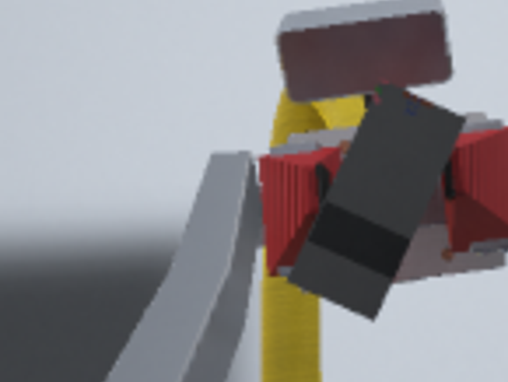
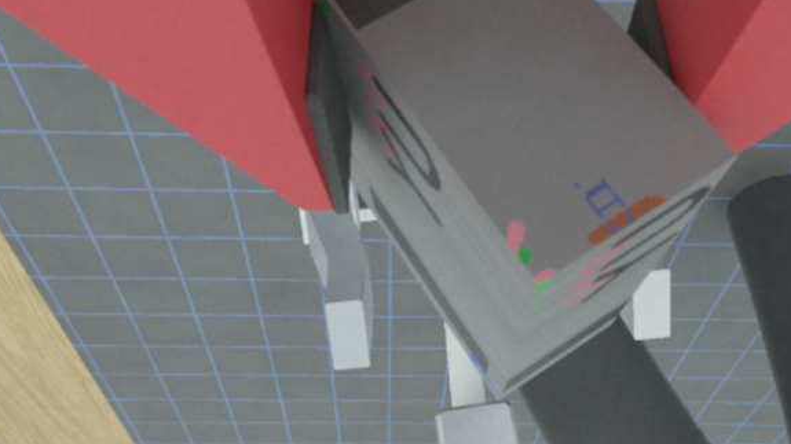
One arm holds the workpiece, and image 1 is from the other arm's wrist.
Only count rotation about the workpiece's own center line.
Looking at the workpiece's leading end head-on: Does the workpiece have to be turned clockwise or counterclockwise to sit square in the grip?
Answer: Counterclockwise
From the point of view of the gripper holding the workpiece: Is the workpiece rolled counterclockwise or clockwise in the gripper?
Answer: Counterclockwise
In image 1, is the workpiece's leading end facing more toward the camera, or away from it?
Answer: Toward
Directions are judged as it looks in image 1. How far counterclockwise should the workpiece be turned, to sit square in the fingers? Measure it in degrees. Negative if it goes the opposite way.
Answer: +31
